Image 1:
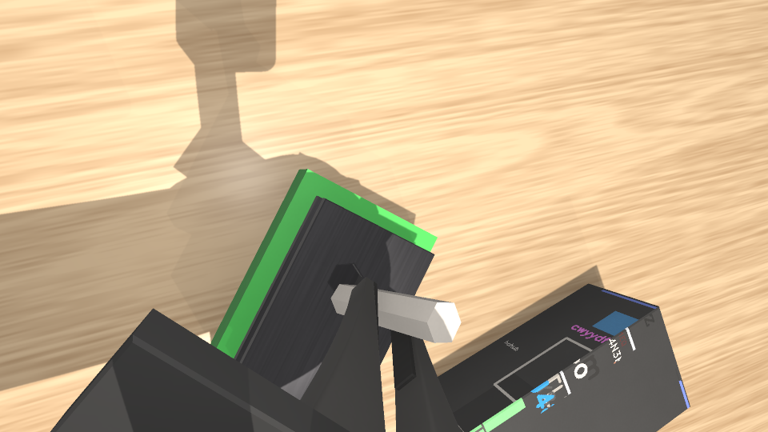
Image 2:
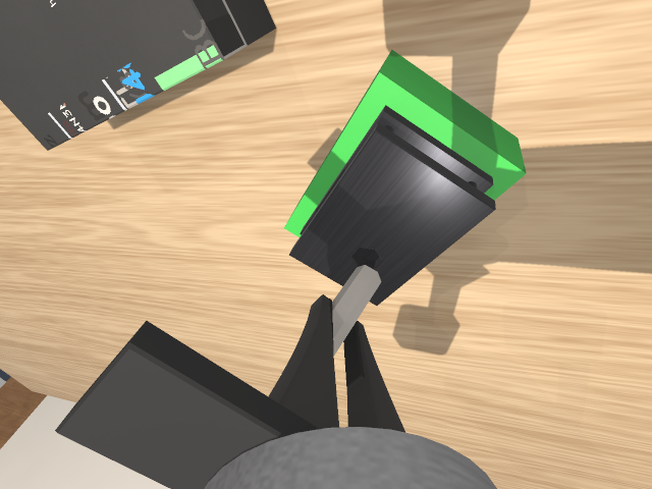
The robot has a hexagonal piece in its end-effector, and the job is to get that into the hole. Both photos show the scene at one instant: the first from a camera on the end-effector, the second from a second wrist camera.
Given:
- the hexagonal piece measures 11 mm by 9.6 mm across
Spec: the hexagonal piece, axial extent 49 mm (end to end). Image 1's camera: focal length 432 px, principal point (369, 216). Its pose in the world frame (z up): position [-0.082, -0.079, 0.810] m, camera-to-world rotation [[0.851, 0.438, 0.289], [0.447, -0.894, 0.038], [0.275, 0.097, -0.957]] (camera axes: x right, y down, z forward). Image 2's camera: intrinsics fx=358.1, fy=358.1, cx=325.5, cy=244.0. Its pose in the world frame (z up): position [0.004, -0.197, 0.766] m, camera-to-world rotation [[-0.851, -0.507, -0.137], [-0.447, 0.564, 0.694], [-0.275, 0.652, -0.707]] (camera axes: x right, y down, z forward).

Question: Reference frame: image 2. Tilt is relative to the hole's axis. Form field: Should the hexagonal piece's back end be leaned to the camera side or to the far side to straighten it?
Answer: The back end should be leaned 9° to the camera side.
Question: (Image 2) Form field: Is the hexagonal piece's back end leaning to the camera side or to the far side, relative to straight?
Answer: The back end leans 9° to the far side.
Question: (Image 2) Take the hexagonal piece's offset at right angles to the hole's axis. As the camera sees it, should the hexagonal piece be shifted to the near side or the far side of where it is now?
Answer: the far side
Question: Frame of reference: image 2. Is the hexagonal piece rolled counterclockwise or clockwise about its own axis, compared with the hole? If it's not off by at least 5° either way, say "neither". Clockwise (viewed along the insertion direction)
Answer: Clockwise
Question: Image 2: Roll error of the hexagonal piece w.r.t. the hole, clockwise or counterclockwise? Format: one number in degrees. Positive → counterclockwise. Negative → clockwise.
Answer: -12
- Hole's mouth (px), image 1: (345, 279)
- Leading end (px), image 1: (345, 298)
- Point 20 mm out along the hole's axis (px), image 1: (359, 294)
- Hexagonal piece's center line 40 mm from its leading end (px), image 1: (420, 316)
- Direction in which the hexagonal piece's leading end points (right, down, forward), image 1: [-0.54, 0.04, 0.84]
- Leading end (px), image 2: (368, 274)
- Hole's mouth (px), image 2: (366, 258)
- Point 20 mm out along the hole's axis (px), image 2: (356, 294)
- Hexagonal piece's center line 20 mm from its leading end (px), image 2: (342, 314)
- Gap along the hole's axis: 1.17 cm
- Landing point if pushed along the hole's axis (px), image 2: (374, 254)
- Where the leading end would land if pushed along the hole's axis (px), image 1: (338, 289)
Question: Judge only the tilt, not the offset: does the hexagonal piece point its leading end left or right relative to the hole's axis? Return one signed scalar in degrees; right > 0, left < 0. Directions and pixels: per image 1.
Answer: -17
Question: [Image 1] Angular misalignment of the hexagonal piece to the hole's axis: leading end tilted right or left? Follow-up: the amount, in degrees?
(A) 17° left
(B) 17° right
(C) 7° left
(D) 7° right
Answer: A
